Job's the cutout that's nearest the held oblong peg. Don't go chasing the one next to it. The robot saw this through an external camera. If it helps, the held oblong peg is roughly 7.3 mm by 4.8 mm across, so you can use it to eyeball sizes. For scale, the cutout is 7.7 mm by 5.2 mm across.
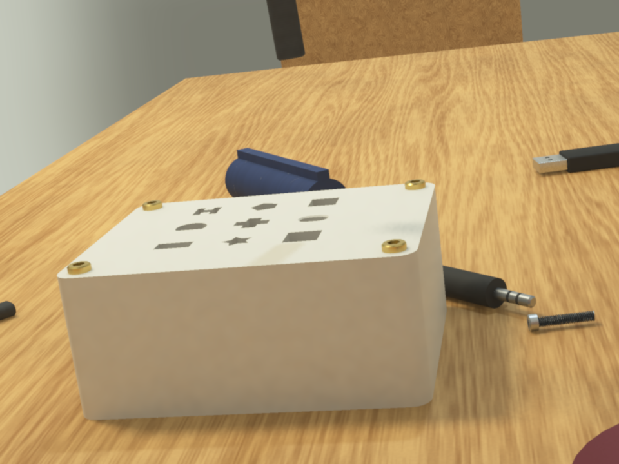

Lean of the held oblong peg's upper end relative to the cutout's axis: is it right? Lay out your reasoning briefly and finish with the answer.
Bottom at (291, 58)
10 mm back along its center line: (284, 18)
If it were straight, that would be at (286, 18)
The difference has a component of 2.1 px left
At about 3.99 px/mm, that's 2.1 / 3.99 = 0.5 mm
Its upper end leans asin(0.5 / 10) = 3° that way, so its bottom points right
Answer: No

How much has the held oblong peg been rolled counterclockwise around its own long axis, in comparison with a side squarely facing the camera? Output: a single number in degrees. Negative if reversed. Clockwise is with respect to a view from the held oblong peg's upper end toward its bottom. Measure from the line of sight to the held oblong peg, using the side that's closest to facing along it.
-5

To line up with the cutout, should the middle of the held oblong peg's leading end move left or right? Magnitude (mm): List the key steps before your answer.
Bottom at (291, 58), cutout at (313, 218)
Gap along the axis ≈ 43.5 mm
Pushed straight in, it lands at (312, 223)
Its miss has a component of 1.8 px left
Scale that way ≈ 3.77 px/mm
Offset = 1.8 / 3.77 = 0.5 mm
Answer: 0.5 mm right

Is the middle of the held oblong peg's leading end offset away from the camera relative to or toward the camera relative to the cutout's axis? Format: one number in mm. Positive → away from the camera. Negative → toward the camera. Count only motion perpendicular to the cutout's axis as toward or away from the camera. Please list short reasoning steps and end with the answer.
Bottom at (291, 58), cutout at (313, 218)
Gap along the axis ≈ 43.5 mm
Pushed straight in, it lands at (312, 223)
Its miss has a component of 4.6 px toward the camera
Scale that way ≈ 0.95 px/mm
Offset = 4.6 / 0.95 = 4.8 mm
Answer: -4.8
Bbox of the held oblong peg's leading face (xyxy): [279, 55, 303, 60]
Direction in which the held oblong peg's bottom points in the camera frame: [0.18, 0.95, 0.25]
